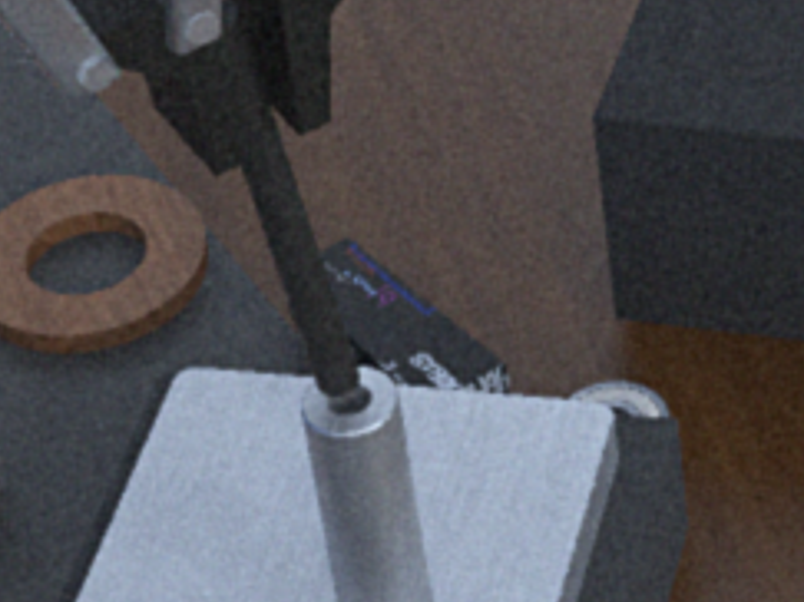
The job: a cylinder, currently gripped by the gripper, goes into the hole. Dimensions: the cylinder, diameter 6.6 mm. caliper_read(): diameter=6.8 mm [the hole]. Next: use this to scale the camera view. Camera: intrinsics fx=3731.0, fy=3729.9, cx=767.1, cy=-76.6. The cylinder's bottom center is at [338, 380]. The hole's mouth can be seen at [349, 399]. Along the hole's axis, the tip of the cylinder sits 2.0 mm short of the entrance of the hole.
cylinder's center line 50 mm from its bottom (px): [258, 143]
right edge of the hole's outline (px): [372, 395]
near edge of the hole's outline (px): [352, 415]
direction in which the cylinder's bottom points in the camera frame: [0.14, 0.73, 0.67]
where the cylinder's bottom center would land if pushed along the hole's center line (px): [340, 390]

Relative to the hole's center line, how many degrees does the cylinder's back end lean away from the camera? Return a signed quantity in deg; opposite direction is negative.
-4

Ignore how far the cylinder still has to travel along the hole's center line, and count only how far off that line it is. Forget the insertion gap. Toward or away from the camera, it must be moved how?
Toward the camera

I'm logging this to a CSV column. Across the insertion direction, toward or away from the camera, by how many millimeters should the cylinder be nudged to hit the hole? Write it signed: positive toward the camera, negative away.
2

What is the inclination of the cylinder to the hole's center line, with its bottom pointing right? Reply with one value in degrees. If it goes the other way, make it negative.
6

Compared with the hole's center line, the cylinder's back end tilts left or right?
left
